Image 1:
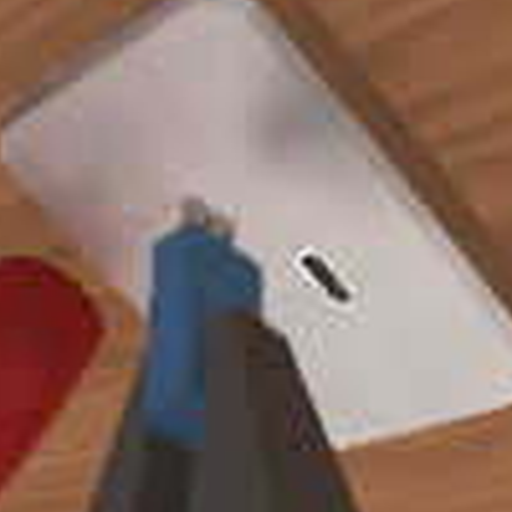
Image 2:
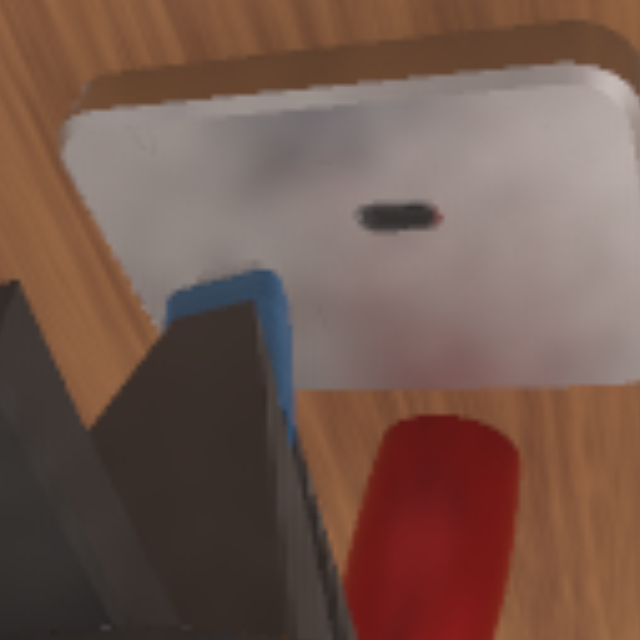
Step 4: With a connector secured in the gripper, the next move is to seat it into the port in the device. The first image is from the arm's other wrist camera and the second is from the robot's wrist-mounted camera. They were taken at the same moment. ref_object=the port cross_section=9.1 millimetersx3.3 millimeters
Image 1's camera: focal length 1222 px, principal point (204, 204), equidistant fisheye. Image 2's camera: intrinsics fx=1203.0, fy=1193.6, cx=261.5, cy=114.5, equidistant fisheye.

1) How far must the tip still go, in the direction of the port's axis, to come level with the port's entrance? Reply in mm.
9 mm
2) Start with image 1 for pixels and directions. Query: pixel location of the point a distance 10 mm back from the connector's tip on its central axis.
(208, 277)
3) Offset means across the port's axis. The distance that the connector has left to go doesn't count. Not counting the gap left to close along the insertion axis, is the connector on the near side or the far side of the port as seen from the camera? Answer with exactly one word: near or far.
near
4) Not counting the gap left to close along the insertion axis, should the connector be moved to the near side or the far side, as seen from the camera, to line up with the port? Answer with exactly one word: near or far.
far
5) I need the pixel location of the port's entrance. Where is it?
(326, 278)
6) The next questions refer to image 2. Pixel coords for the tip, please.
(230, 274)
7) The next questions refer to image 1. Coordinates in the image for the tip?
(208, 213)
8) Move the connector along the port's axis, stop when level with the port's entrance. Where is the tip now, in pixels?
(236, 171)
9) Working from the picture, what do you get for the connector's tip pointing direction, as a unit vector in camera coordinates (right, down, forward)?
[0.01, -0.73, 0.69]
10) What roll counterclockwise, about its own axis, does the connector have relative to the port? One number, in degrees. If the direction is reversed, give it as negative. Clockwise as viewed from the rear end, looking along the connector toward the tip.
0
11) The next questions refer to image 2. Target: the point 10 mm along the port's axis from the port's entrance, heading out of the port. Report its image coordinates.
(383, 279)
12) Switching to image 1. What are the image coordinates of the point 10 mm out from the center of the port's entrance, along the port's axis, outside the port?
(298, 331)
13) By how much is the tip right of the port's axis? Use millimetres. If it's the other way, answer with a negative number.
-17
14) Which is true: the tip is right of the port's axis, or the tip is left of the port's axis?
Left
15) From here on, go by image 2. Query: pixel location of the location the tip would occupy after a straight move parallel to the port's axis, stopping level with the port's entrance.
(249, 223)
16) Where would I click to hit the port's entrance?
(398, 216)
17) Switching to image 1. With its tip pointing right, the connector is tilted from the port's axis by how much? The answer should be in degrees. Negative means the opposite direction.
-24
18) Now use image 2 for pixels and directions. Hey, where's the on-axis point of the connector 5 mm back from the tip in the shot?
(229, 296)
